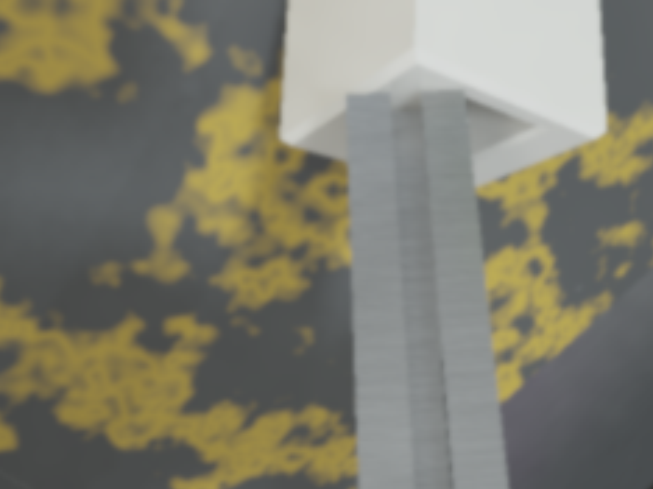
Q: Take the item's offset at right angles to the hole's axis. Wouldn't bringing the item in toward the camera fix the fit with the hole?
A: No
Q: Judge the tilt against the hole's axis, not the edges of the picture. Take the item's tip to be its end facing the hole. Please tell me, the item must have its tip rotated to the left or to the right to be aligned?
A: To the right.
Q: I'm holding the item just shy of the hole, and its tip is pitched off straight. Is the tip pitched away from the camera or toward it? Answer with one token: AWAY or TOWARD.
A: AWAY
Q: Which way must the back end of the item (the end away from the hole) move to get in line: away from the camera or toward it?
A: Away from the camera
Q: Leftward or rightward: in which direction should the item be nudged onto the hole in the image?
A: Rightward
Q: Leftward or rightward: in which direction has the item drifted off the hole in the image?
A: Leftward
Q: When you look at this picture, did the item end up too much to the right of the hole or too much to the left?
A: left
